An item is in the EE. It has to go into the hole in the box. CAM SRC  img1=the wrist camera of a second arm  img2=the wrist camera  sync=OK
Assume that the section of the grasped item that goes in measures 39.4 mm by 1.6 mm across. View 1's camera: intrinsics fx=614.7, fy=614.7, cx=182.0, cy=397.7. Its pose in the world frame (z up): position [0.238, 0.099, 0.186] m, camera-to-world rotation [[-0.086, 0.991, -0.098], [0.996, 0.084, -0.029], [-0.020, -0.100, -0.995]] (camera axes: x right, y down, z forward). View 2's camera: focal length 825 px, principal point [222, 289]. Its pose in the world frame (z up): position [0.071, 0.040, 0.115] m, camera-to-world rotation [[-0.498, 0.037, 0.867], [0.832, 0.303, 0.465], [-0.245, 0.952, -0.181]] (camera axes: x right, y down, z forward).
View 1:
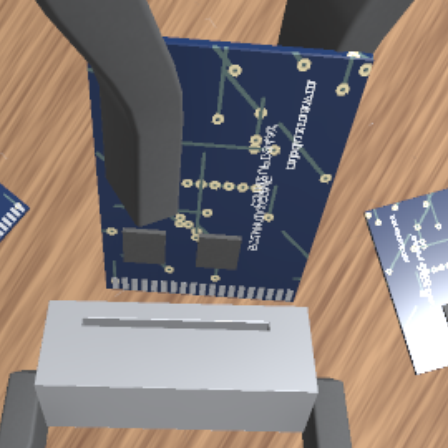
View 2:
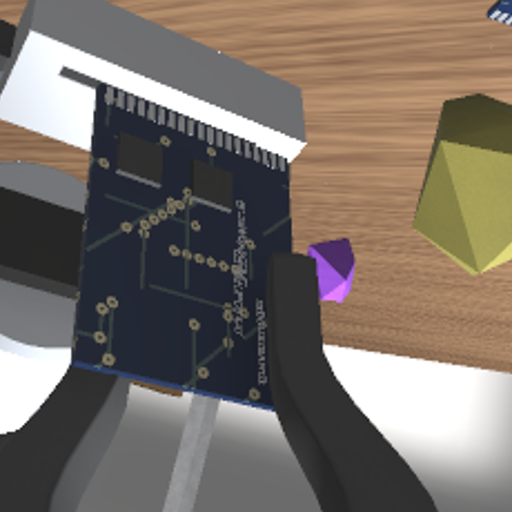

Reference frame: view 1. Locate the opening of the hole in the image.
[175, 323]
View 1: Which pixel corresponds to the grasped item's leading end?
[200, 293]
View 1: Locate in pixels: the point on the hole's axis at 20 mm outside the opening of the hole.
[177, 253]
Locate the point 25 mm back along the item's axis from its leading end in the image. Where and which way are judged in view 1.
[211, 201]
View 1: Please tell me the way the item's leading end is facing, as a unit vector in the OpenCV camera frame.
[-0.05, 0.49, 0.87]
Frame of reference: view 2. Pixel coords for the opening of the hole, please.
[162, 111]
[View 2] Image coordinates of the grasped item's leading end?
[197, 124]
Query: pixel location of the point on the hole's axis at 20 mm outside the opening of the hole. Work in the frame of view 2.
[159, 192]
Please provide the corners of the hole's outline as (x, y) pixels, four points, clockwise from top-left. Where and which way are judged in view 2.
[63, 66], [256, 143], [250, 150], [59, 75]
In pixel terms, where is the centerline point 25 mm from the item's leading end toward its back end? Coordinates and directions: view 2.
[195, 237]
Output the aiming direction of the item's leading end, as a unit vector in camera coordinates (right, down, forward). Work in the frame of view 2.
[-0.01, -0.87, 0.50]
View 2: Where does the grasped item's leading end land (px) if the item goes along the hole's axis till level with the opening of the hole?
[197, 105]
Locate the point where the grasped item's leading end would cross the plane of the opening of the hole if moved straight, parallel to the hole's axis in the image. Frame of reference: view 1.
[199, 308]
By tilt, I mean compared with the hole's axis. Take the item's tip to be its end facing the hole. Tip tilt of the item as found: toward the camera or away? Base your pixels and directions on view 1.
As found, the tip is tilted 4° away from the camera.
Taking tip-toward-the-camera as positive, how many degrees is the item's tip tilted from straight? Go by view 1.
-4 degrees
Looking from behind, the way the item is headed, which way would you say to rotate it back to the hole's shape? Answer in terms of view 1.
Counterclockwise.
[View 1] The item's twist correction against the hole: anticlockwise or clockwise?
The twist correction is anticlockwise.
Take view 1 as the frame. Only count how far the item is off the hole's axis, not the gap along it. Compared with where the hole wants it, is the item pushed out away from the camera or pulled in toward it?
Pushed out
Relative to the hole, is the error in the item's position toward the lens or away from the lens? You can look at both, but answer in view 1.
Away from the lens
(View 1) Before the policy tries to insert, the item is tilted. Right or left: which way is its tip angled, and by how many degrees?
Left, 2 degrees
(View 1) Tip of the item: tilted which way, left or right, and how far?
2° to the left
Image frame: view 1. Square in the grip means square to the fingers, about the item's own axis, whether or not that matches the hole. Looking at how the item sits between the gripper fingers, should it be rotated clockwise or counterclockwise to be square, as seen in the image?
Counterclockwise
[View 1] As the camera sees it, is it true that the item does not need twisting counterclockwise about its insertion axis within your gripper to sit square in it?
No
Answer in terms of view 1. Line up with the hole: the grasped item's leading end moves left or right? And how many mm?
4.9 mm left
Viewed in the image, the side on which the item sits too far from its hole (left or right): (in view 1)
Right
